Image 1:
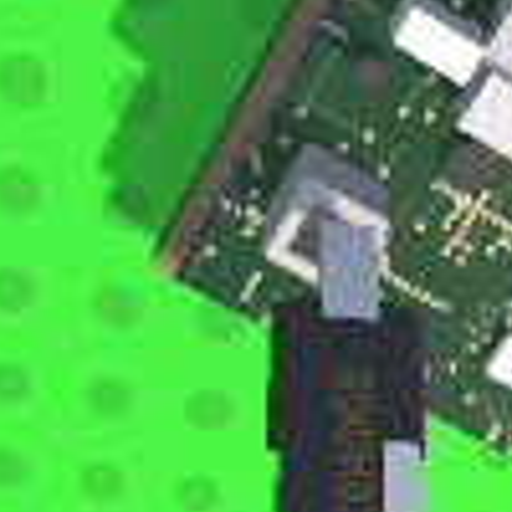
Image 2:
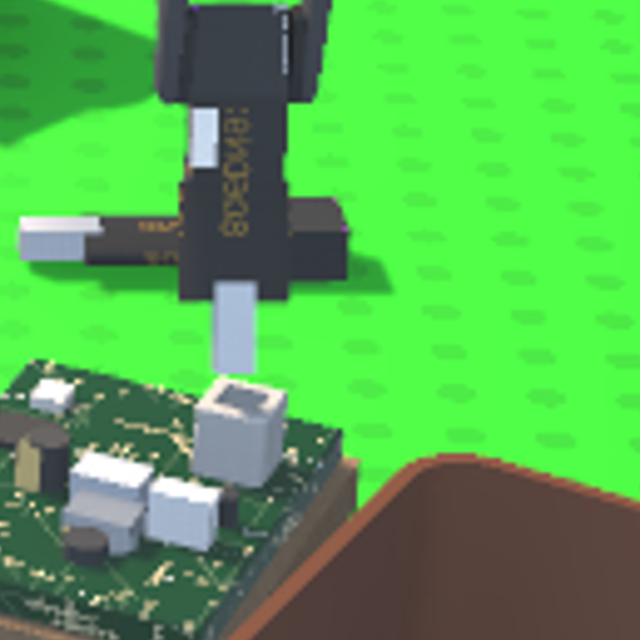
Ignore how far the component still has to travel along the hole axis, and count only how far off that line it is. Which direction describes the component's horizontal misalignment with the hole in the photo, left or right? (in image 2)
Left

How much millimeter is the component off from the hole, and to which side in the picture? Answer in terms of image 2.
2 mm to the left

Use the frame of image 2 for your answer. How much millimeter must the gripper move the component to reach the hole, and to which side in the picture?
2 mm to the right

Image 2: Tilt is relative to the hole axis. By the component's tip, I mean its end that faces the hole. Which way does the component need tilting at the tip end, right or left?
Left

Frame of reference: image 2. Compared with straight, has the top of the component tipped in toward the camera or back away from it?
It has tipped 23 degrees back away from the camera.

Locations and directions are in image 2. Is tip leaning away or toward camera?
toward

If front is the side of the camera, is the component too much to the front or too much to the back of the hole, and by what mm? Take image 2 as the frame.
Too much to the front, 3 mm.

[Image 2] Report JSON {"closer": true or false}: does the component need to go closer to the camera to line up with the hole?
{"closer": false}
